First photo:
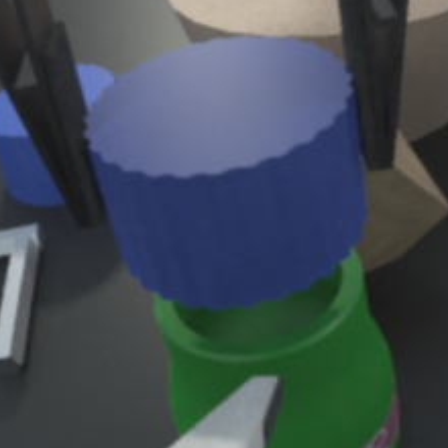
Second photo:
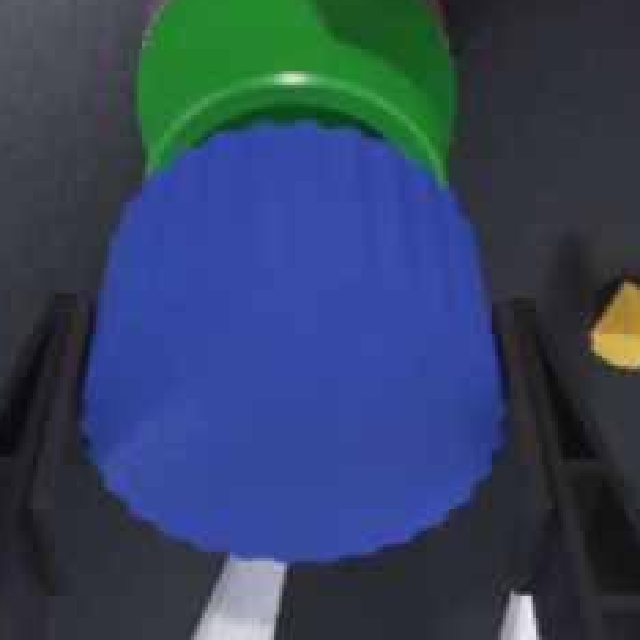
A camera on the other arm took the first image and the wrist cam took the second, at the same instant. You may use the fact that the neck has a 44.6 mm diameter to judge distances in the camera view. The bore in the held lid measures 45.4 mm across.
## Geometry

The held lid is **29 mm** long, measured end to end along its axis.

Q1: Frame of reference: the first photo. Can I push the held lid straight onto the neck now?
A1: Yes. It's lined up and straight, so guide it straight on.
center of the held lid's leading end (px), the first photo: [242, 222]
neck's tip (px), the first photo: [256, 281]
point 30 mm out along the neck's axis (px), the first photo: [229, 162]
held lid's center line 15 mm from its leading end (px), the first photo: [229, 160]
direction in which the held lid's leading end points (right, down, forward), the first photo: [0.07, 0.81, 0.58]
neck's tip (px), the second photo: [296, 215]
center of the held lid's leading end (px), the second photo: [295, 281]
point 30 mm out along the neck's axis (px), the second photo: [294, 352]
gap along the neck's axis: 15.5 mm
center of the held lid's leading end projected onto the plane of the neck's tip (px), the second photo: [296, 214]
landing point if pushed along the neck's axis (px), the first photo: [256, 281]
